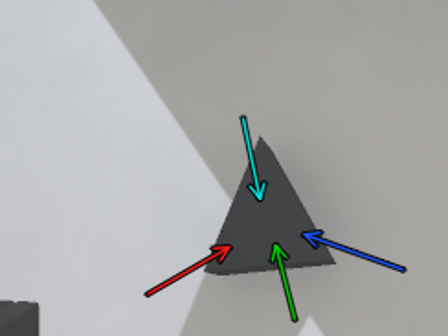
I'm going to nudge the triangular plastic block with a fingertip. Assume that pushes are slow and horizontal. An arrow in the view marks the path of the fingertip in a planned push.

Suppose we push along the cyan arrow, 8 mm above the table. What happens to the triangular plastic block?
It slides, and turns clockwise by about 20° (seen from above).
